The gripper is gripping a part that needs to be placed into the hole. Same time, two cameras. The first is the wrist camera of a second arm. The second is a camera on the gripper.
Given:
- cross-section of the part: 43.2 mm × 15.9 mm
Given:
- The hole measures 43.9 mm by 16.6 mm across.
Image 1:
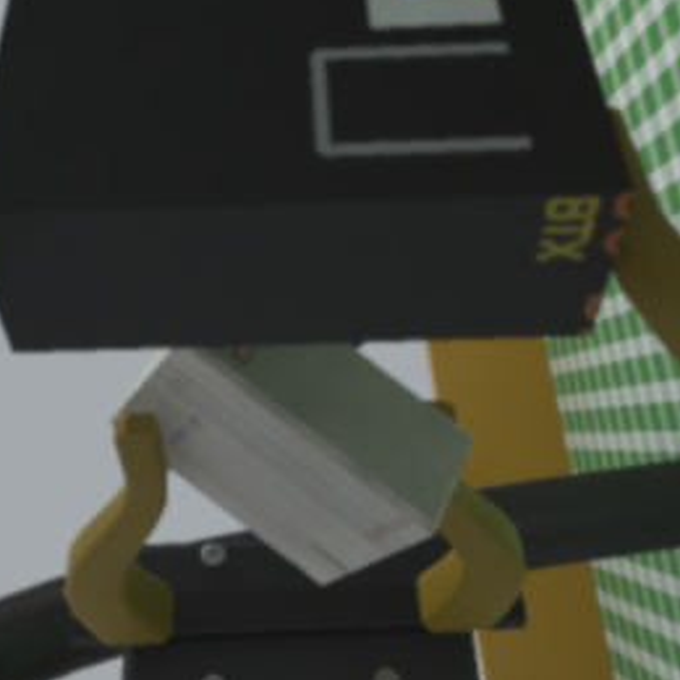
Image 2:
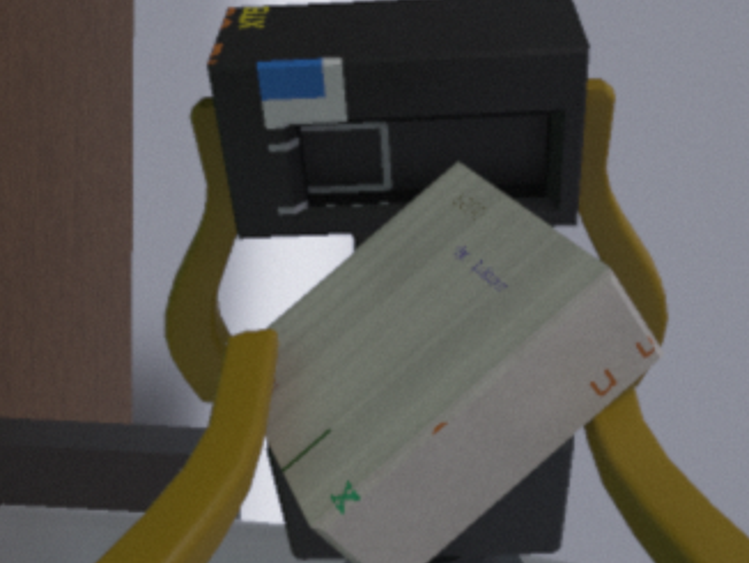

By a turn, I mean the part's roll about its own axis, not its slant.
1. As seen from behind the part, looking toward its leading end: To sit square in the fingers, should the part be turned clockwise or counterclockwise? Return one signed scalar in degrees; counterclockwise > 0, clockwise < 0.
-33
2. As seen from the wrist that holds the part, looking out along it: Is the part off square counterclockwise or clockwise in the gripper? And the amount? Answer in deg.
counterclockwise, 33°
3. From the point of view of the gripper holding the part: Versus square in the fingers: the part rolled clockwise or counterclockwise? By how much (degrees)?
counterclockwise, 33°
